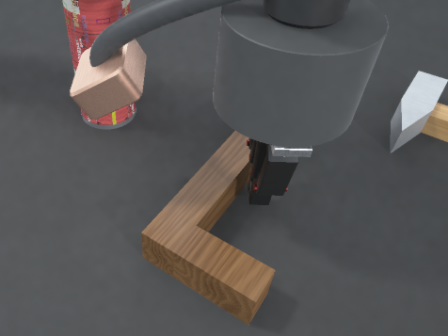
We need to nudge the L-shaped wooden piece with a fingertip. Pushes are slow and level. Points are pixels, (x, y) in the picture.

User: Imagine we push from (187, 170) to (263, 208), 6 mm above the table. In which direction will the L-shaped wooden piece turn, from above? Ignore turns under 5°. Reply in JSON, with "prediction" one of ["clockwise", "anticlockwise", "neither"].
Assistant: {"prediction": "clockwise"}
